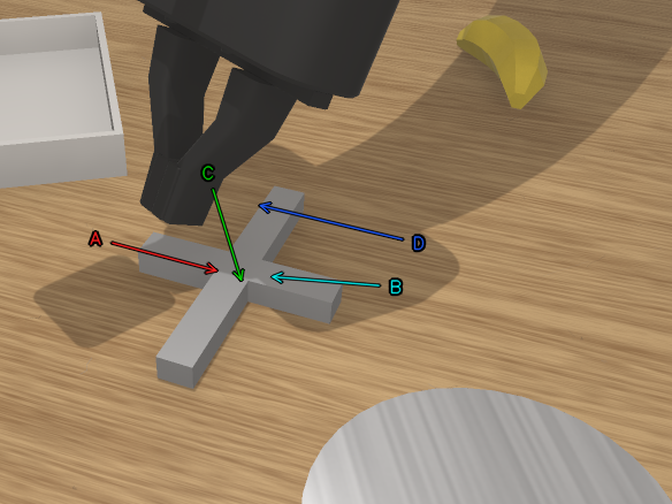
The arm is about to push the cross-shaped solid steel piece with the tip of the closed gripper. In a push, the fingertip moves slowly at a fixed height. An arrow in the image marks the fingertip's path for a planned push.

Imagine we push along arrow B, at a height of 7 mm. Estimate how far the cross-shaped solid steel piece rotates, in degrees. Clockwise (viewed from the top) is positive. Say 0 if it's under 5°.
9
